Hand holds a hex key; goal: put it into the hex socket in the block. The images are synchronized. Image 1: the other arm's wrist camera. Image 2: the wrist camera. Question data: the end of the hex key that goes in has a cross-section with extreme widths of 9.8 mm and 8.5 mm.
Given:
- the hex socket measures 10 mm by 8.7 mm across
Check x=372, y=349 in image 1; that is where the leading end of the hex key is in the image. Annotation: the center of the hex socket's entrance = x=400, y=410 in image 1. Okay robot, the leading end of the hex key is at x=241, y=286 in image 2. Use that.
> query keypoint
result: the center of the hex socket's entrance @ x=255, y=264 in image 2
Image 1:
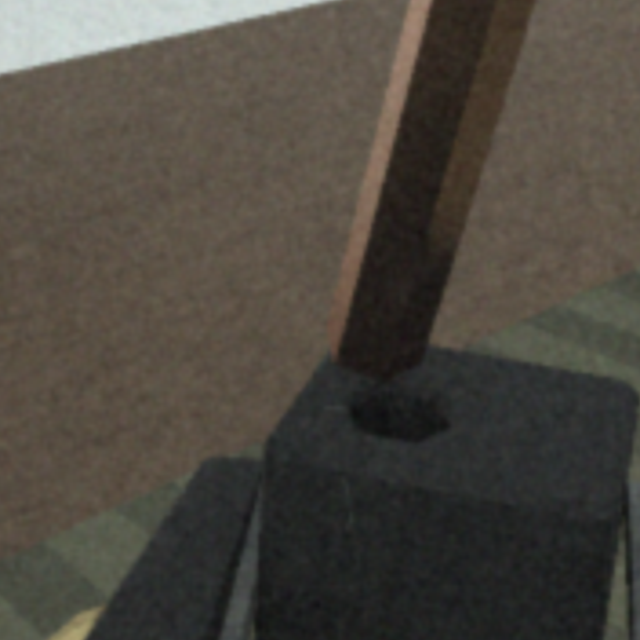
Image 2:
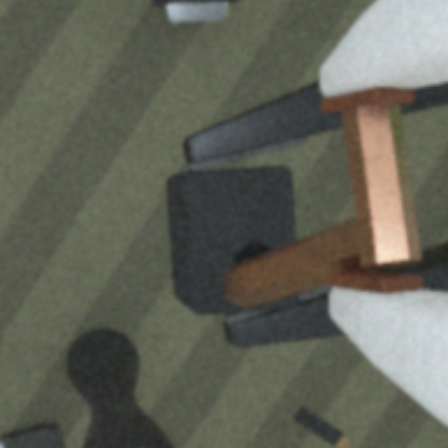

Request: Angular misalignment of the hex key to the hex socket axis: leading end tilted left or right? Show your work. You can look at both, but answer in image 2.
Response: Leading end at x=241, y=286
50 mm back along its center line: x=358, y=244
If it were straight, that would be at x=300, y=313
The difference has a component of 61.9 px right
At about 5.69 px/mm, that's 61.9 / 5.69 = 10.9 mm
Its tail end leans asin(10.9 / 50) = 13° that way, so its leading end points left
Final answer: left
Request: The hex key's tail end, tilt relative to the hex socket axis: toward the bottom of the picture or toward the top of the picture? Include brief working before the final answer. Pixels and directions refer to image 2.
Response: Leading end at x=241, y=286
50 mm back along its center line: x=358, y=244
If it were straight, that would be at x=300, y=313
The difference has a component of 67.1 px toward the top of the picture
At about 5.97 px/mm, that's 67.1 / 5.97 = 11.2 mm
Its tail end leans asin(11.2 / 50) = 13° that way, so its leading end points toward the bottom of the picture
Final answer: up
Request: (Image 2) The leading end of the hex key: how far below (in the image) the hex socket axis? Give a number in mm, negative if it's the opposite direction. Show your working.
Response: Leading end at x=241, y=286, hex socket at x=255, y=264
Gap along the axis ≈ 3.5 mm
Pushed straight in, it lands at x=238, y=285
Its miss has a component of 20.0 px toward the bottom of the picture
Scale that way ≈ 4.54 px/mm
Offset = 20.0 / 4.54 = 4.4 mm
Final answer: +4.4
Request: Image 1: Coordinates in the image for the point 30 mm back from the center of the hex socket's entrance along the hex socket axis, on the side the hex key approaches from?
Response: x=427, y=104
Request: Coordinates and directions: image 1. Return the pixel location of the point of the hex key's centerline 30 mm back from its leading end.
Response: x=445, y=94
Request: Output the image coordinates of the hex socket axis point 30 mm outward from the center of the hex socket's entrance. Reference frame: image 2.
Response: x=288, y=275
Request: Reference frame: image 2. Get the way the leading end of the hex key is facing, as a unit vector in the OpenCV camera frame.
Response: [-0.35, 0.20, 0.91]
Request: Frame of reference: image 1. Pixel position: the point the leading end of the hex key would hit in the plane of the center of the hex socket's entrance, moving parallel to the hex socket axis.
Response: x=370, y=382
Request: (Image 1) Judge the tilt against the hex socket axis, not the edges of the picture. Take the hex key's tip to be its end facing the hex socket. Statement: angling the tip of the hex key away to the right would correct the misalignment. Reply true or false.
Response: true
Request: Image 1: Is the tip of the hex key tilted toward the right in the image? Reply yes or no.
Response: no
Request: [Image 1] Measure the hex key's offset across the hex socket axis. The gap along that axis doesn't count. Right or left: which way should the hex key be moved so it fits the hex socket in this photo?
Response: right
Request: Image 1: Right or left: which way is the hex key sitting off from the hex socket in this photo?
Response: left
